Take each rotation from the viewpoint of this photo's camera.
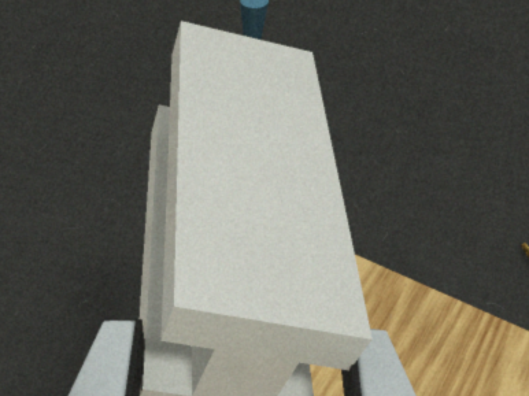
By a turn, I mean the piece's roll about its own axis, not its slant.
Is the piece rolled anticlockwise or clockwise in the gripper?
clockwise
